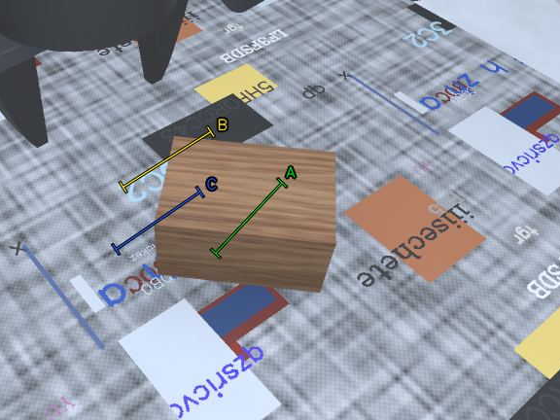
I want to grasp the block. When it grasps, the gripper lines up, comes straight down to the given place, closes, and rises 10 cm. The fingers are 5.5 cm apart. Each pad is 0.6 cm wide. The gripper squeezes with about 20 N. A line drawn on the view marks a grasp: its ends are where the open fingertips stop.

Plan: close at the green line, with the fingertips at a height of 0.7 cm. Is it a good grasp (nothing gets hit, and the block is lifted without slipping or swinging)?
No.
